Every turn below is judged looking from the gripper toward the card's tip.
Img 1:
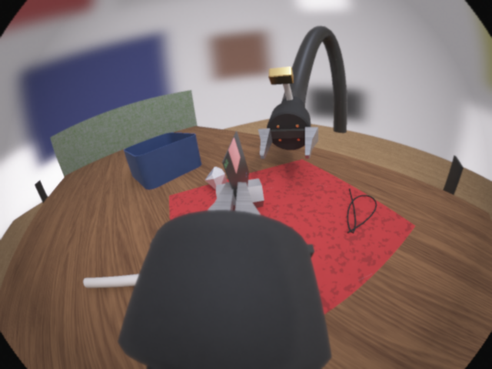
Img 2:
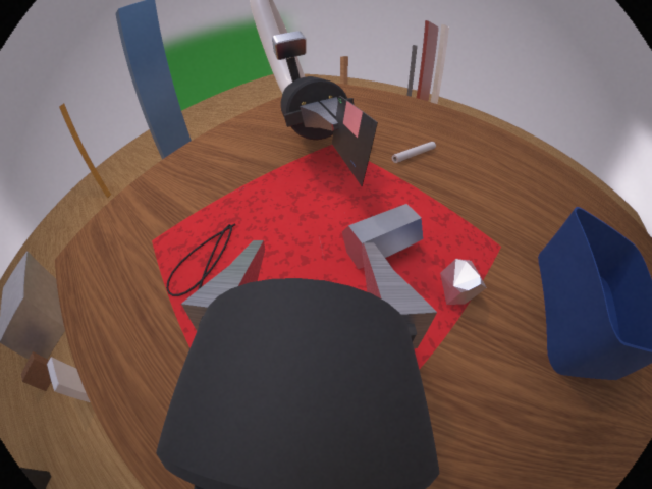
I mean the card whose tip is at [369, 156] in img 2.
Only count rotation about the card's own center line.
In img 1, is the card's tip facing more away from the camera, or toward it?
away
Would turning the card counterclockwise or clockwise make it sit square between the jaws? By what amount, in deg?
clockwise, 17°
